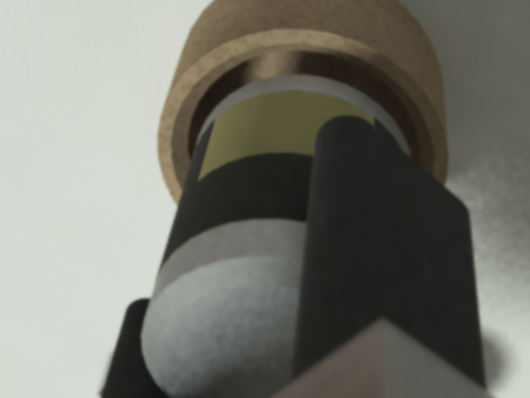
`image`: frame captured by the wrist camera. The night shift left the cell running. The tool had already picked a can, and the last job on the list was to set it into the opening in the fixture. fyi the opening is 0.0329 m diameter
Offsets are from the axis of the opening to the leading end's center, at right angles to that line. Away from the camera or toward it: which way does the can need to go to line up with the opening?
away
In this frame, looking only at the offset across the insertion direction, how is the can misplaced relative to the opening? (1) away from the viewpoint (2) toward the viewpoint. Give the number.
2
